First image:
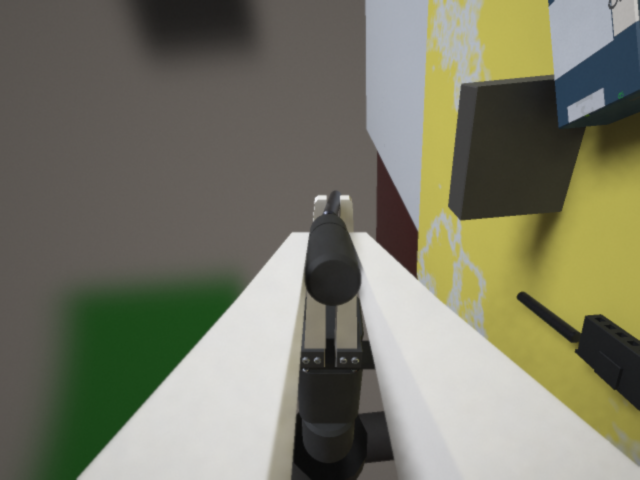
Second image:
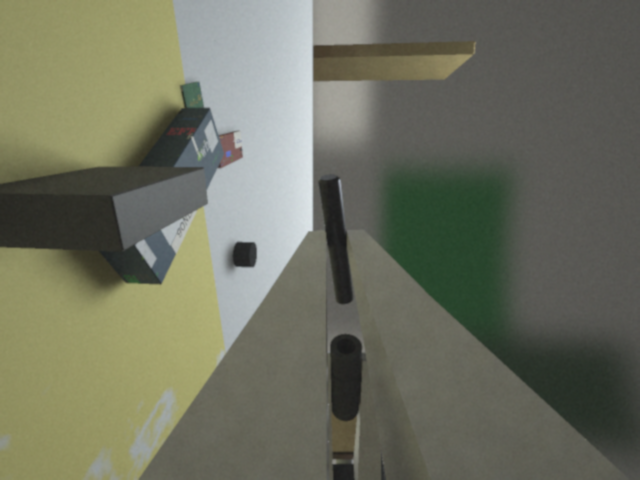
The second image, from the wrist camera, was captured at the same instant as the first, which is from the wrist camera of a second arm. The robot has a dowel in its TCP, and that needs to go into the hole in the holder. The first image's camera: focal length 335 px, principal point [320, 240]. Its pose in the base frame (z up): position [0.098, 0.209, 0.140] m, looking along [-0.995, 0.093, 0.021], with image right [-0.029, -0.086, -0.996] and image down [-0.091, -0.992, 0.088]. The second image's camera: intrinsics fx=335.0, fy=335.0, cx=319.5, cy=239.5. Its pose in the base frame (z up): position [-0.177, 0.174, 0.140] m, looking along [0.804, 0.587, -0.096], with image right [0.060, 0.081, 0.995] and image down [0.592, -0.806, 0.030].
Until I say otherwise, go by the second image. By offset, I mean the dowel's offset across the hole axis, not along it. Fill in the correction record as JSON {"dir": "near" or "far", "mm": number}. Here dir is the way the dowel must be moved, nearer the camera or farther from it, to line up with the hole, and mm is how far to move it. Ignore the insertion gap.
{"dir": "far", "mm": 1}
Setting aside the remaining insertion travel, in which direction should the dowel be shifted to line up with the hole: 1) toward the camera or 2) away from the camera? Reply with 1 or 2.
2
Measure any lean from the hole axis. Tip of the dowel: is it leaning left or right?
Right.
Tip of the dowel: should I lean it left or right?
Left.
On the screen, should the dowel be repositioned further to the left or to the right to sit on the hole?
It should be repositioned further to the right.
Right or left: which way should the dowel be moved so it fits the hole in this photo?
right
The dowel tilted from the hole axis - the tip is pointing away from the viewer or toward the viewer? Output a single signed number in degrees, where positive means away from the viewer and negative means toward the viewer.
-2.8
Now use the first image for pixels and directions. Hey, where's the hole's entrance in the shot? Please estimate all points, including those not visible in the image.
[328, 231]
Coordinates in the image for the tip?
[329, 218]
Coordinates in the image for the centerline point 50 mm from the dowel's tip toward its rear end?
[335, 196]
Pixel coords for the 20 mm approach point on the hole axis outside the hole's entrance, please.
[327, 220]
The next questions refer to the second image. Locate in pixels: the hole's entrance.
[346, 346]
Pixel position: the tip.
[344, 300]
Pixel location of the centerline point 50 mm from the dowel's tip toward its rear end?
[328, 179]
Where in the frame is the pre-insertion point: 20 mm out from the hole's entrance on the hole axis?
[346, 313]
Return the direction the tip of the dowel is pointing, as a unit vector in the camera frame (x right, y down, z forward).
[0.14, 0.87, 0.48]
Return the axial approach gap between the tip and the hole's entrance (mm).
28 mm
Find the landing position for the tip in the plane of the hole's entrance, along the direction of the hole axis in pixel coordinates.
[344, 347]
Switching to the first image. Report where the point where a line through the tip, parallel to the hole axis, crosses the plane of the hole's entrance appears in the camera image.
[331, 234]
